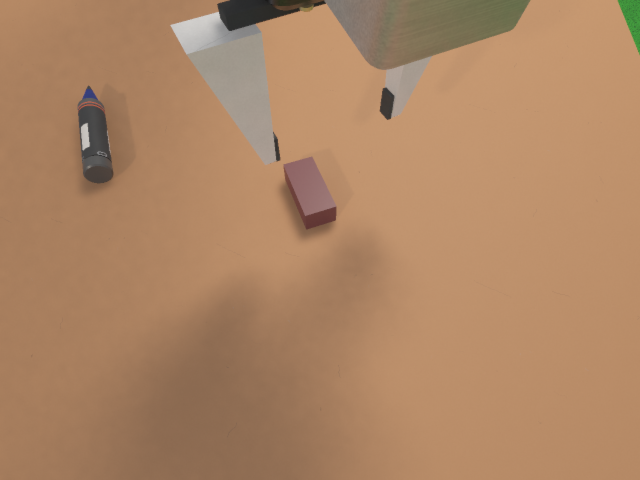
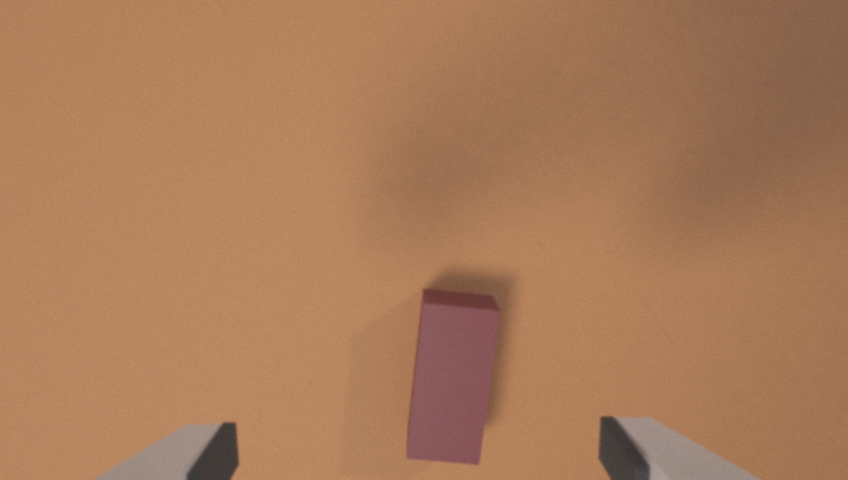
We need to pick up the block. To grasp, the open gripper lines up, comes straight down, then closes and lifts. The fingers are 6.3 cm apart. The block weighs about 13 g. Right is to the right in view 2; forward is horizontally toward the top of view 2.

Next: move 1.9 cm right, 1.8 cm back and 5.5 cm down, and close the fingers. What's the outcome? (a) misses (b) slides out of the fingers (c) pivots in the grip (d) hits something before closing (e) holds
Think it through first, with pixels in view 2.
Open fingertips: (375, 392) and (596, 389)
Their height above the table: 1.0 cm
Way in: clear.
The fingers overlap it by 0.6 cm from their tips.
Width at the pads: 2.0 cm
Once gripped, the pads press on it head-on.
Weight: about 13 g
Center of mass: (450, 374), 0.4 cm horizontally from the middle of where it's gripped
The pads can hold that.
Answer: e
